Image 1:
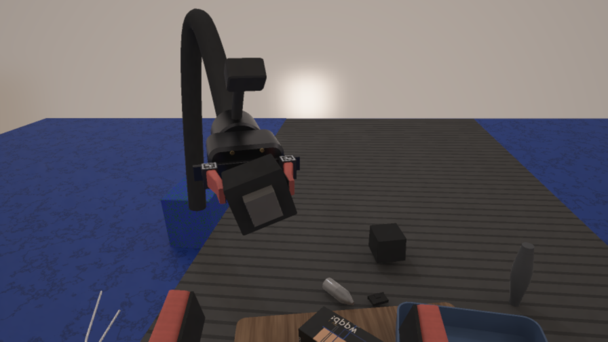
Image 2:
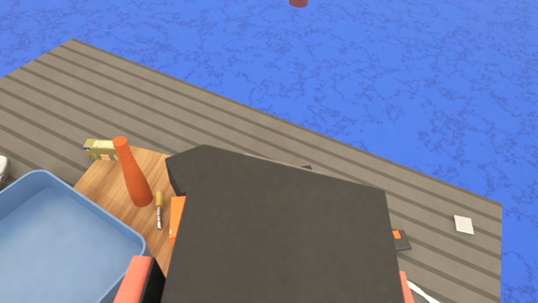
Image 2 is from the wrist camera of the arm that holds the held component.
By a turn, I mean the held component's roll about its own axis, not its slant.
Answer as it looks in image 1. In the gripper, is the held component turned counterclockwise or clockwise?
Counterclockwise
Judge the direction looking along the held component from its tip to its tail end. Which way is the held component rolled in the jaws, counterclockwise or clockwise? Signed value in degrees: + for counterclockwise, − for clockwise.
+17
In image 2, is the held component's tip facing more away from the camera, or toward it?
Away
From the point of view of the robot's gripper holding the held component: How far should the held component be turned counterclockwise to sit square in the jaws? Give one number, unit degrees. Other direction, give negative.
+17
